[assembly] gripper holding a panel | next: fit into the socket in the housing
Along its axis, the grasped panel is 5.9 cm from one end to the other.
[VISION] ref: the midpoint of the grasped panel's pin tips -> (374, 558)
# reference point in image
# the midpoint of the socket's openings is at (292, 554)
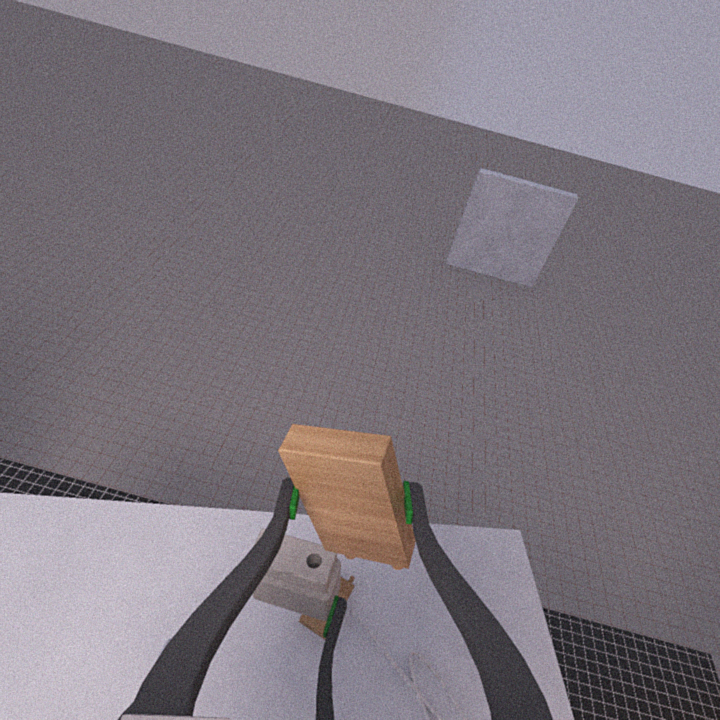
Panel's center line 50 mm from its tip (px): (341, 464)
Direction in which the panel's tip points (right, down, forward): [0.19, 0.75, 0.63]
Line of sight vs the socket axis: 26°
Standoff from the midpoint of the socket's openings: 13.2 mm
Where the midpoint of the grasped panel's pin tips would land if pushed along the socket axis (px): (372, 576)
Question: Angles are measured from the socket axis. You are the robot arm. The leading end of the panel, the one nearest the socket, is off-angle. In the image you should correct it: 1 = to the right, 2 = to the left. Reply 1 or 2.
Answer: 2
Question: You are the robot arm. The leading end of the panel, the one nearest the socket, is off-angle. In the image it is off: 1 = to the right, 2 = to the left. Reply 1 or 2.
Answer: 1
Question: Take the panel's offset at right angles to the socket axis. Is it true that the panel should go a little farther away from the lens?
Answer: Yes
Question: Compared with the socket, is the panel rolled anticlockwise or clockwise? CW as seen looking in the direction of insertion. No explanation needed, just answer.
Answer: Clockwise
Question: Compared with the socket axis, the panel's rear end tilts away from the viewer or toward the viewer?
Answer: Away
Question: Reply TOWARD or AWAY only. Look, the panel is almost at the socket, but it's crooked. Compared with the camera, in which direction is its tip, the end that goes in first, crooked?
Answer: TOWARD
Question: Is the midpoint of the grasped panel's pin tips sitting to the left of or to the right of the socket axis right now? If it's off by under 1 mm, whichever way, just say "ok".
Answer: Right
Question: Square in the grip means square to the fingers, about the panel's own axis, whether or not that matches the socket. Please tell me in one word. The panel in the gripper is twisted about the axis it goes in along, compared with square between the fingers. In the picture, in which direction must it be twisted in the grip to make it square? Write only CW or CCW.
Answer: CCW
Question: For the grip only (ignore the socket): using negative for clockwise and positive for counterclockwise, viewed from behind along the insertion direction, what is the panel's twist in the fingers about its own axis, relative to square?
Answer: -17°
